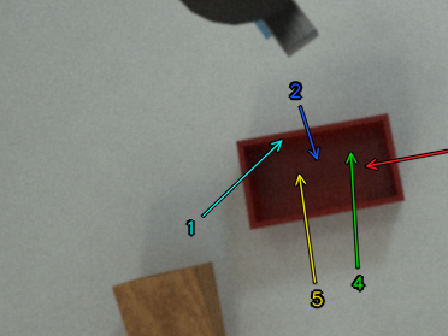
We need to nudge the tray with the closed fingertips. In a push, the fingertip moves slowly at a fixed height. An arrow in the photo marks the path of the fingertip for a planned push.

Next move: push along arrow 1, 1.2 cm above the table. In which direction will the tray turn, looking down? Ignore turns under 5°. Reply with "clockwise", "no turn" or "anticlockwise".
clockwise
